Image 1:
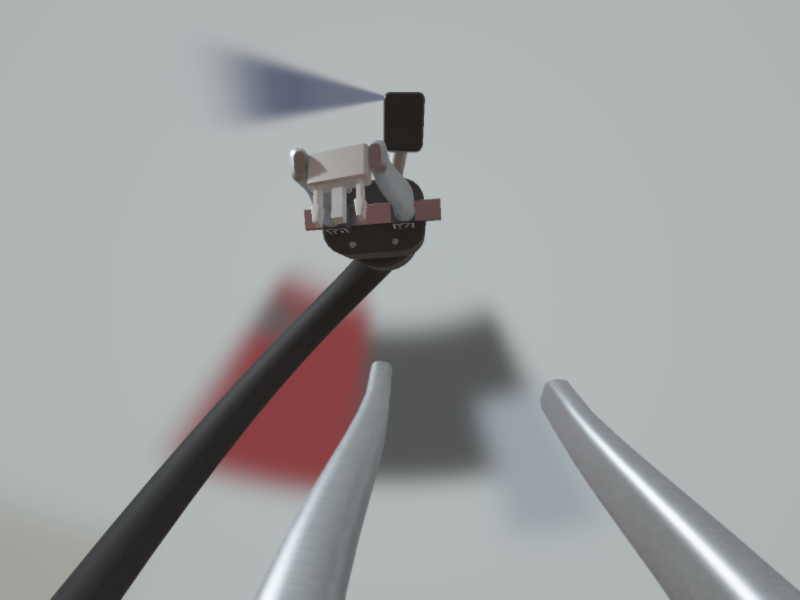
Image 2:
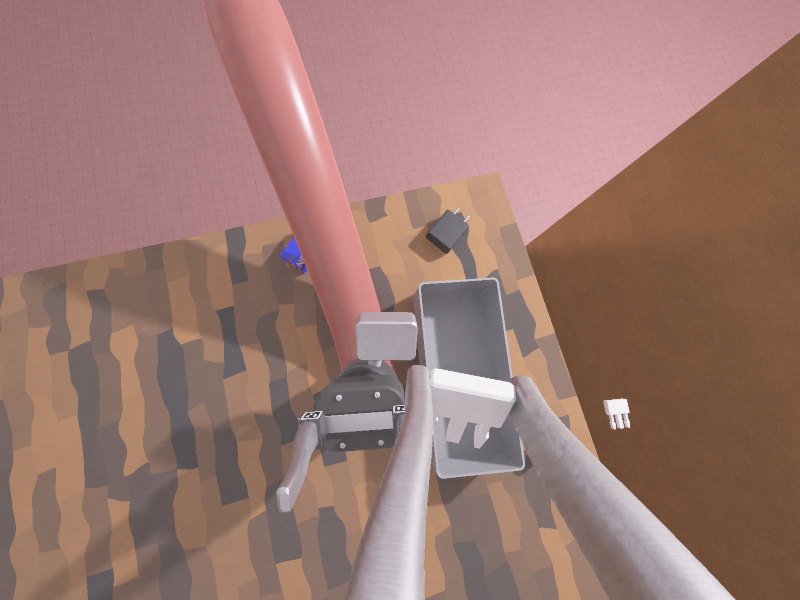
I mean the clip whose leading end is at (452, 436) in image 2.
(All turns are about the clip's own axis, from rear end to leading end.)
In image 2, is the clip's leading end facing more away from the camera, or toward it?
away
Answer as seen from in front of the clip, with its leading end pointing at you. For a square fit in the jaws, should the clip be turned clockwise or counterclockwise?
clockwise
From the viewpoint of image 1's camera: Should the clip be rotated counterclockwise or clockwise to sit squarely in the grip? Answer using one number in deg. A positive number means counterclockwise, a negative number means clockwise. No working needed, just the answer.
-6
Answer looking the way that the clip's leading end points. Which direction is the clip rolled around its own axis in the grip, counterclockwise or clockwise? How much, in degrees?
clockwise, 6°
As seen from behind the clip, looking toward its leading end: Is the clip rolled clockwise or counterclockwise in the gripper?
clockwise
